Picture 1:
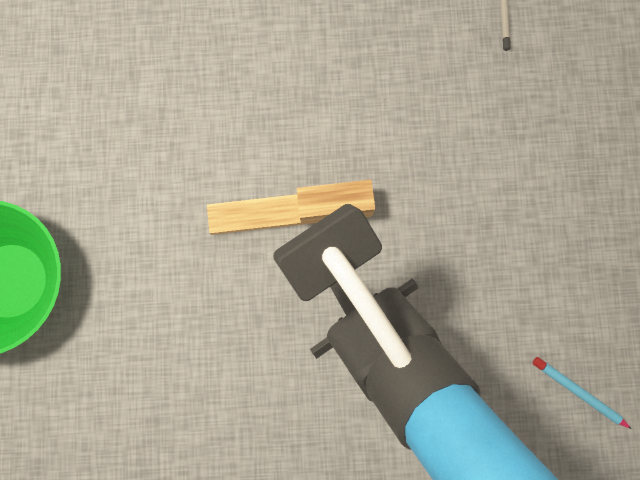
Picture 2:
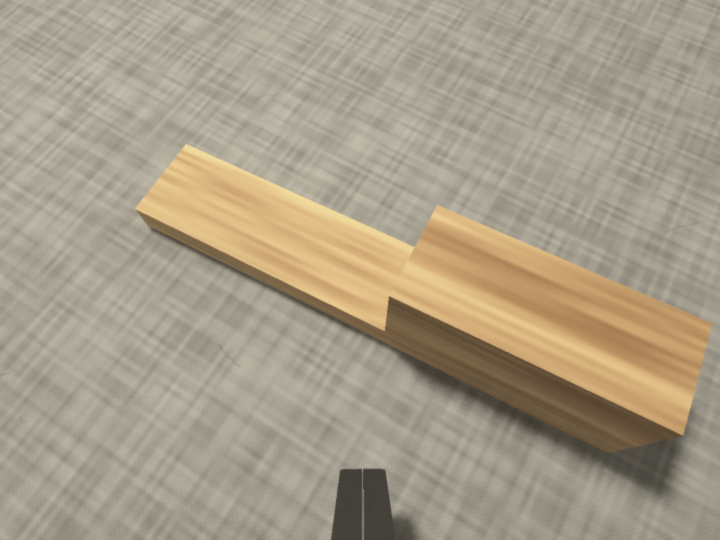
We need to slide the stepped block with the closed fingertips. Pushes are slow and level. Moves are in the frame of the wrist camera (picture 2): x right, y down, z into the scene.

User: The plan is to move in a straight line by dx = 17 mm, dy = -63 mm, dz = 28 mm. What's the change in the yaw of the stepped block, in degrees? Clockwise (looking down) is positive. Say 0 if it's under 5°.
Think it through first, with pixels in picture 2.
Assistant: The push goes from (362, 478) to (421, 217).
In picture 2, it goes mostly up.
The center of mass is at (452, 305). Projected to the push's height, it's at (458, 291).
The push's line passes left of the center of mass.
Pushing up, left of the center of mass, turns it clockwise.
Answer: 29

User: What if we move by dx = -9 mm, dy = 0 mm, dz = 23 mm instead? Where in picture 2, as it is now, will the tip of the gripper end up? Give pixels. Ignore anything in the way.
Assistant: (329, 445)

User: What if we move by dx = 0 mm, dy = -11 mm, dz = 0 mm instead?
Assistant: (362, 432)
